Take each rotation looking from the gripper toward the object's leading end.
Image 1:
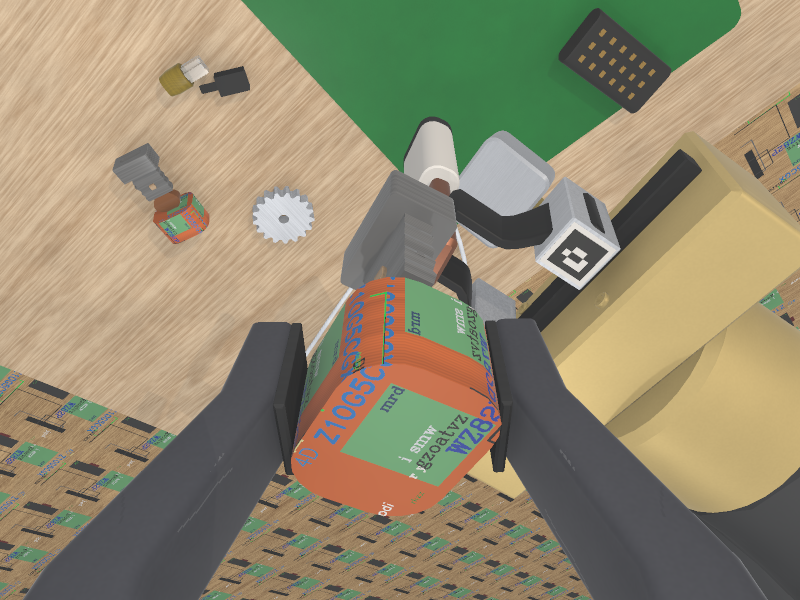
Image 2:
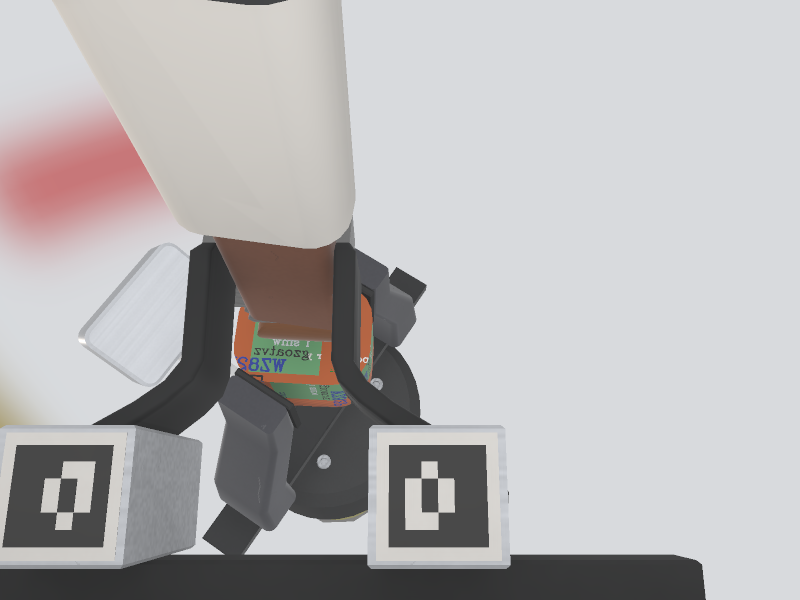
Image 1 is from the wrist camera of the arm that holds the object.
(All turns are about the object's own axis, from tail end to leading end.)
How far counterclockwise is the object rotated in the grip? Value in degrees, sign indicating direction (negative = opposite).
-29.6
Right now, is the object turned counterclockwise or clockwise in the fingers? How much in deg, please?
29.6° clockwise
